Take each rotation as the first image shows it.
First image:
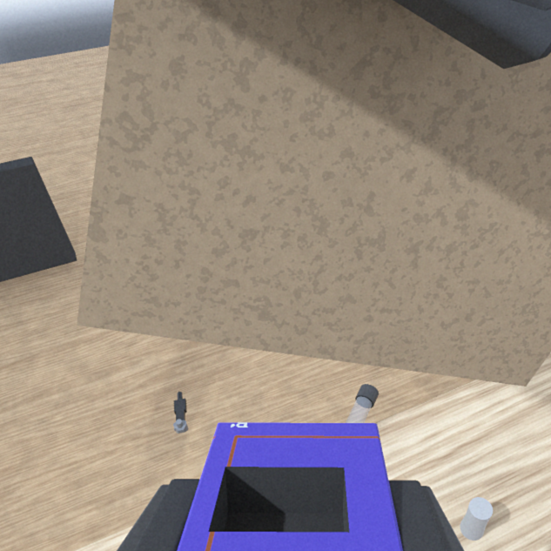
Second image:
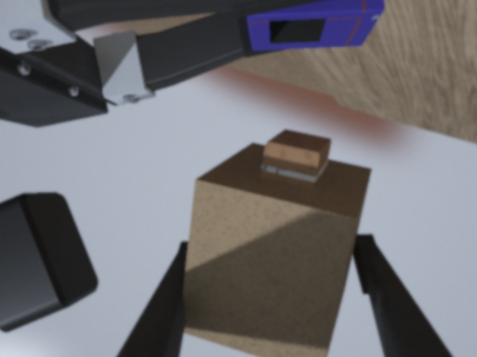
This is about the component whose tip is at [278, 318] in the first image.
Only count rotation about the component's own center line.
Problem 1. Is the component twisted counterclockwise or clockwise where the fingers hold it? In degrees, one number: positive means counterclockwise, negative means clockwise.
16
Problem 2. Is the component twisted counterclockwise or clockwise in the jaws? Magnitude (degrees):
counterclockwise, 16°
